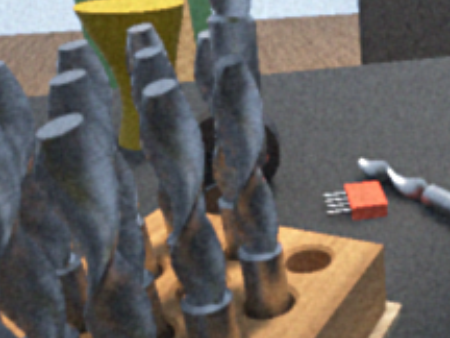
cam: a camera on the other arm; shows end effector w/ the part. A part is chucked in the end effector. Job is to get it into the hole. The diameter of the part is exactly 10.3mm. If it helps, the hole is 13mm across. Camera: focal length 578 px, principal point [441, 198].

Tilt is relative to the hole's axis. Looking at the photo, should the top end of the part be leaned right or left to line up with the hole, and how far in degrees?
Left, 2.8°

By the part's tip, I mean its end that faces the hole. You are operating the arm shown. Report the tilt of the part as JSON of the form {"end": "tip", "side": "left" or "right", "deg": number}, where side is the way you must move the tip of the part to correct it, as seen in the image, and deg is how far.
{"end": "tip", "side": "right", "deg": 2.8}

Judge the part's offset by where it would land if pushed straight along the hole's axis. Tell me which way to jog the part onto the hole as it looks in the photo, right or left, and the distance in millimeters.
Right, 12.3 millimeters

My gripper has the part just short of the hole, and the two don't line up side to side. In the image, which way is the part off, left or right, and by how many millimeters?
Left, 12.3 mm
